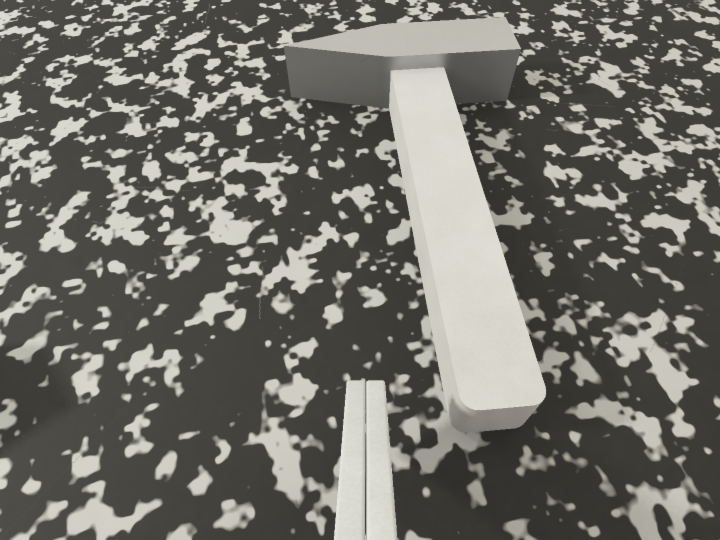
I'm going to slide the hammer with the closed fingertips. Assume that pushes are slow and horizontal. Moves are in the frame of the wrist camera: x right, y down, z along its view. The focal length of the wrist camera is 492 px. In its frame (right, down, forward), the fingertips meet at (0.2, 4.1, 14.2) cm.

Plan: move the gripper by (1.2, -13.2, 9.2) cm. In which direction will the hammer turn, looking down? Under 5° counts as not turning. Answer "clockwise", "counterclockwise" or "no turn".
no turn

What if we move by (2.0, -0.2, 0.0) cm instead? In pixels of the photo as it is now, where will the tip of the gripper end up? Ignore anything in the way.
(436, 404)

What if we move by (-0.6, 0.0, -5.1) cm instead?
(334, 492)
